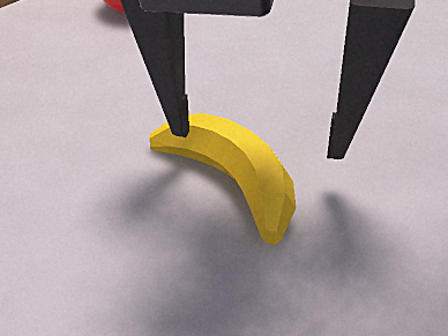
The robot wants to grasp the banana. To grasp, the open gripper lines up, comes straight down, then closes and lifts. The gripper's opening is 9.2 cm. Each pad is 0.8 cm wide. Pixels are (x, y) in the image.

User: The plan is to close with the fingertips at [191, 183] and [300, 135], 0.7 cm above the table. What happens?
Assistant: It's held firmly, and lifts cleanly.
